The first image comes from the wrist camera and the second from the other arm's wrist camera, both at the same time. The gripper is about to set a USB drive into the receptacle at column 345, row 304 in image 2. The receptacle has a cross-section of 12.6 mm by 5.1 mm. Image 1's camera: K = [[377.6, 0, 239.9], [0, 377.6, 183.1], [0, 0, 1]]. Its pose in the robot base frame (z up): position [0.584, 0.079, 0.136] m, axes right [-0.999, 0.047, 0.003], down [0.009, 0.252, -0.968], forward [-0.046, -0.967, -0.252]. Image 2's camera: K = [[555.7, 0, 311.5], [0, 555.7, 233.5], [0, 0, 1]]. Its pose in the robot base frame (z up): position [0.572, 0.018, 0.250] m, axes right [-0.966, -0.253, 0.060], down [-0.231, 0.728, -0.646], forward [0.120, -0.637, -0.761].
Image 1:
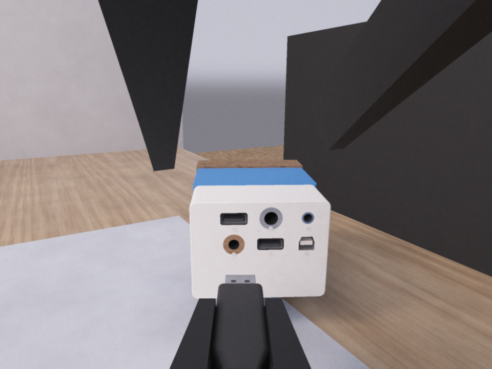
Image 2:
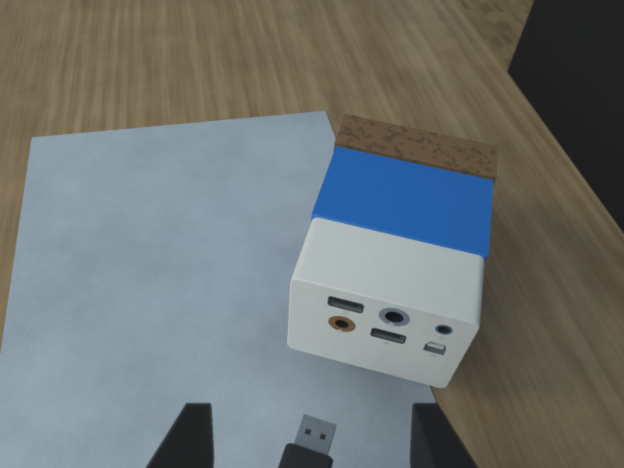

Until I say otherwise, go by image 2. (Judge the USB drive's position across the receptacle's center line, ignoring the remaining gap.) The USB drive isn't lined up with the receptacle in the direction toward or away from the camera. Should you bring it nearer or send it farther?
Nearer
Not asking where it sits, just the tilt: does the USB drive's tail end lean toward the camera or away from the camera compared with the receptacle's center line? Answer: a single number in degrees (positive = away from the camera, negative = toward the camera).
0
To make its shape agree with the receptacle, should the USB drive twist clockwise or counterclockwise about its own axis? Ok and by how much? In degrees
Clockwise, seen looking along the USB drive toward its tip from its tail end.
0°
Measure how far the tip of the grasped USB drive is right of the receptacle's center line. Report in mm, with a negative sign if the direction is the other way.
1.7
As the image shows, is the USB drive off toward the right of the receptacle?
Yes
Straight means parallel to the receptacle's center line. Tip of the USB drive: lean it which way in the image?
Left
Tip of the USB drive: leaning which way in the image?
Right
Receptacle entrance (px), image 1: (233, 218)
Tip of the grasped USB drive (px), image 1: (240, 279)
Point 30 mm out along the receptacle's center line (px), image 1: (235, 242)
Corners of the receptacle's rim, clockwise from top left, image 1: (221, 214), (246, 214), (246, 223), (221, 223)
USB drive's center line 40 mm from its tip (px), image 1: (240, 344)
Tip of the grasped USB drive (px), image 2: (319, 421)
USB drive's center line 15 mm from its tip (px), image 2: (306, 463)
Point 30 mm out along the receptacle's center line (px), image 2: (327, 374)
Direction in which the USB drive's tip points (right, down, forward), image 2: [0.30, -0.71, 0.64]
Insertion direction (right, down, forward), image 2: [0.25, -0.73, 0.64]
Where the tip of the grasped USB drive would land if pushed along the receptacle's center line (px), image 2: (346, 319)
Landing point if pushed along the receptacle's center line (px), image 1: (236, 238)
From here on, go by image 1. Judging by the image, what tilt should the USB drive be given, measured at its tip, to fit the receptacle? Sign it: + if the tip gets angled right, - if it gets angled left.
-3°
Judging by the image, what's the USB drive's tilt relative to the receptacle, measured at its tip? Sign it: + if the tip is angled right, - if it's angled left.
3°
